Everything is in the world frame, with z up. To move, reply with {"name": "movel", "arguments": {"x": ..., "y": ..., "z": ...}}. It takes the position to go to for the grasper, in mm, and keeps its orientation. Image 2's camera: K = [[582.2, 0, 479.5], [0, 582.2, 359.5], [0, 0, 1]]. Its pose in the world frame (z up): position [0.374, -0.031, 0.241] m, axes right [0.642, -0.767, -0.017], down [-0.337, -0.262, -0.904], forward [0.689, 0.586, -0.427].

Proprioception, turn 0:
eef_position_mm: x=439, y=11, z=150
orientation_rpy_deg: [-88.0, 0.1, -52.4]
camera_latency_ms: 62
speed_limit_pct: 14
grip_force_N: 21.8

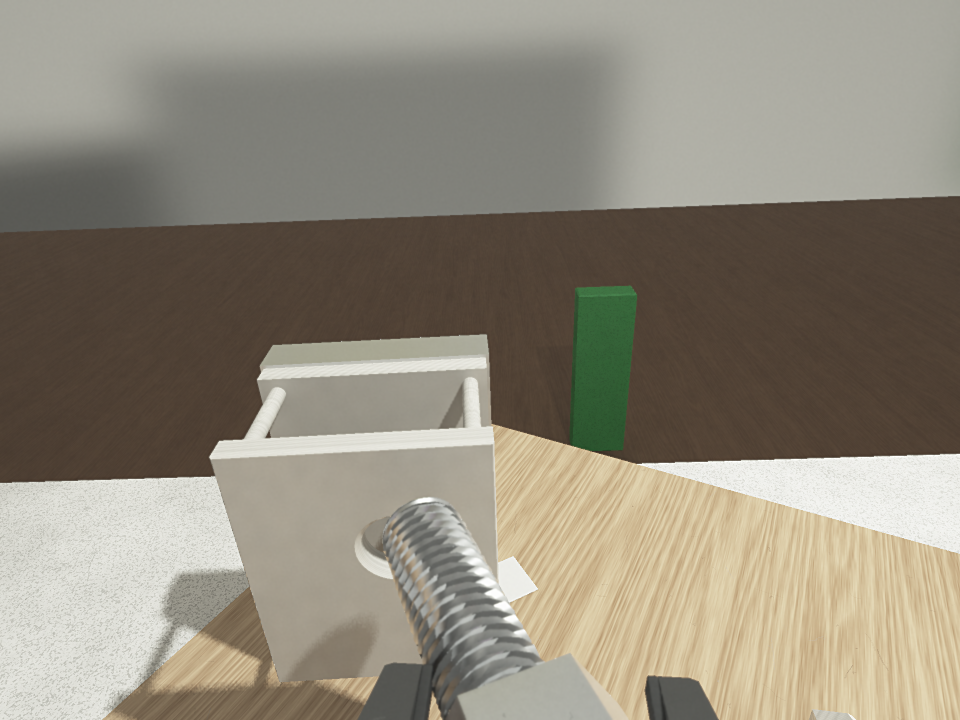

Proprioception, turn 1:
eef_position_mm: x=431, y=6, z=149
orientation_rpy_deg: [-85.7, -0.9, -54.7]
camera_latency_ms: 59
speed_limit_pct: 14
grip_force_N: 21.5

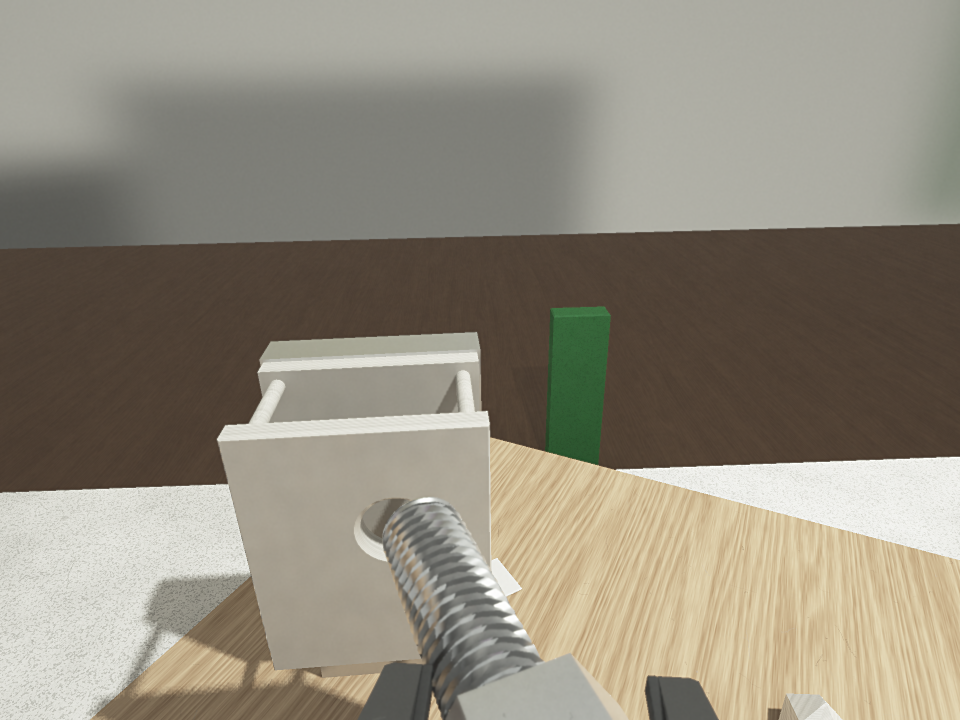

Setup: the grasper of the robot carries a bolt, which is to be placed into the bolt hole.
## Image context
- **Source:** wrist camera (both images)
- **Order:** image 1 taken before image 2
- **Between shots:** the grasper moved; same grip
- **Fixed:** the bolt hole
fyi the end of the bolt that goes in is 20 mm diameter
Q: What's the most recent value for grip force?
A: 21.5 N
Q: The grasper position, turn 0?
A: x=439, y=11, z=150
